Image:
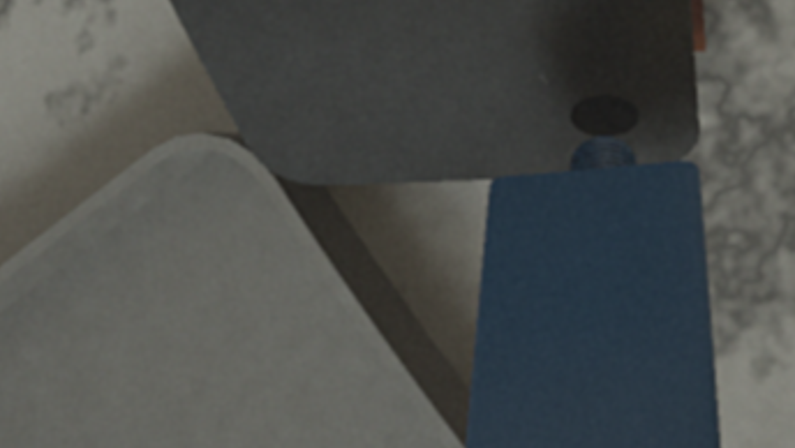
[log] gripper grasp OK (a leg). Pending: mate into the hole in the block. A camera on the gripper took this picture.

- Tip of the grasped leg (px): (603, 163)
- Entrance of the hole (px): (604, 116)
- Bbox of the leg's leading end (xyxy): [570, 135, 636, 190]
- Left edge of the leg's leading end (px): (570, 163)
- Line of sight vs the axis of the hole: 52°
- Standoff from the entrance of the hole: 9 mm
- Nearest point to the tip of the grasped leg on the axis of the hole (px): (604, 163)
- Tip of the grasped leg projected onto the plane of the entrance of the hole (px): (603, 116)

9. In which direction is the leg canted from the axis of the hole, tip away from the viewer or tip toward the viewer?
Away

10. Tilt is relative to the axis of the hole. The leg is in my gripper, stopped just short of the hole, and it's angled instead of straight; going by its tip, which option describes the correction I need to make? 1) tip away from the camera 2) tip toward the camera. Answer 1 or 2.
2
